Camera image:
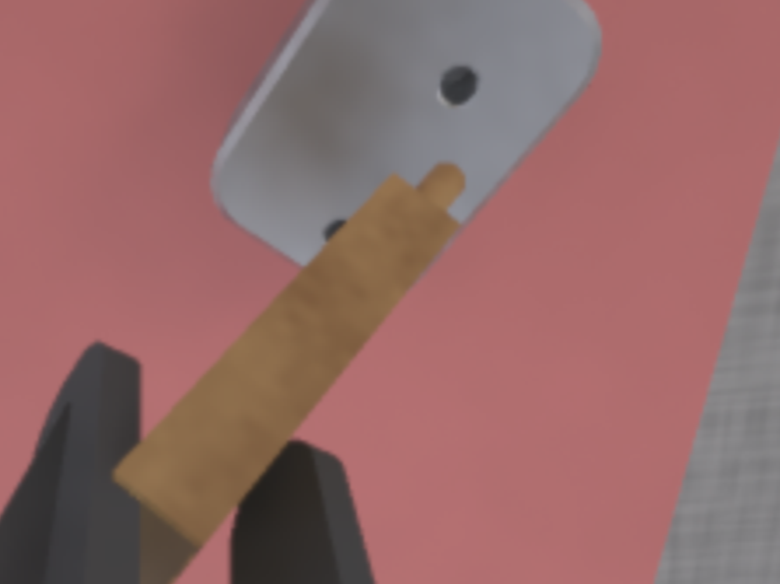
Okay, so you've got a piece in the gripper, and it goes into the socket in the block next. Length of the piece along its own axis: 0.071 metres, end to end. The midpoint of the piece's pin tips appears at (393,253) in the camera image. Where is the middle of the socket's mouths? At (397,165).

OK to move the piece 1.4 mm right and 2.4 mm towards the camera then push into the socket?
Not yet. Swing the piece's back end 27 degrees right and 7 degrees towards the camera, pivoting on its tip. Twist it 6 degrees clockwise, as seen from its back end. Then make that move, and guide it straight in.
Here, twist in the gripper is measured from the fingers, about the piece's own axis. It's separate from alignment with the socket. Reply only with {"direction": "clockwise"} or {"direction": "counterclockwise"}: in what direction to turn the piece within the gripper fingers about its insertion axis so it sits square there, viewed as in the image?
{"direction": "clockwise"}
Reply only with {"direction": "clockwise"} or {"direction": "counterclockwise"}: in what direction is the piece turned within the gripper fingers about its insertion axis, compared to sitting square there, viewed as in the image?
{"direction": "counterclockwise"}
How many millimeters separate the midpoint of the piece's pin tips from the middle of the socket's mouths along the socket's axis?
29.9 mm
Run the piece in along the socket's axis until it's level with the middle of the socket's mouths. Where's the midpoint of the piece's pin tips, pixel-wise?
(389,180)
